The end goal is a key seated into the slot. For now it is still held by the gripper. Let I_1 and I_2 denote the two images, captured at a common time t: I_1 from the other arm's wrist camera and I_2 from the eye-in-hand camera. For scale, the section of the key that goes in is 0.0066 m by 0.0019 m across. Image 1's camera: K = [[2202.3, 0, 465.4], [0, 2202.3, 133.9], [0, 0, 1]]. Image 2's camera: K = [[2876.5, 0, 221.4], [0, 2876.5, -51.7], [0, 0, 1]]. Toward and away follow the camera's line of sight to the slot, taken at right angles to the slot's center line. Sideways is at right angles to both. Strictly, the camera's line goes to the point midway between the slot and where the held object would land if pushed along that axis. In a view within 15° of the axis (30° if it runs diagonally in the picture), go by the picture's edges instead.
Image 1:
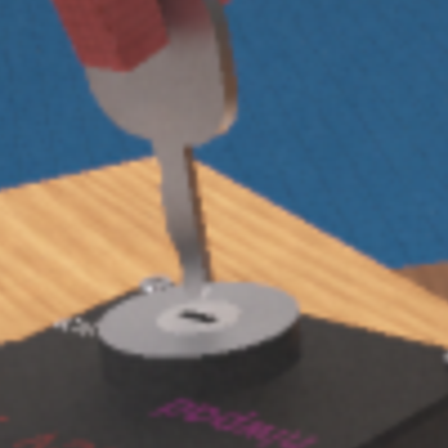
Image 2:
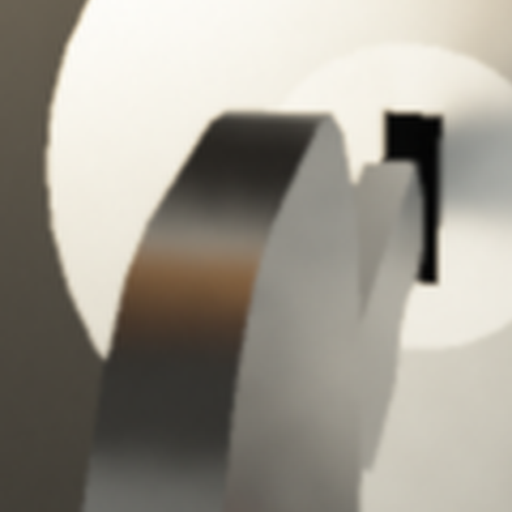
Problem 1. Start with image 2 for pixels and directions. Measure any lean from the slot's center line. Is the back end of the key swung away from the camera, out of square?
No
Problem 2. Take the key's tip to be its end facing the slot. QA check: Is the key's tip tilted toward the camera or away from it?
The tip is tilted 3° away from the camera.
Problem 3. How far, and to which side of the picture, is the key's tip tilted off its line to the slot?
4° to the left
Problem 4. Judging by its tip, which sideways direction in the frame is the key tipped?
Left
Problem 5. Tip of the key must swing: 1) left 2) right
2
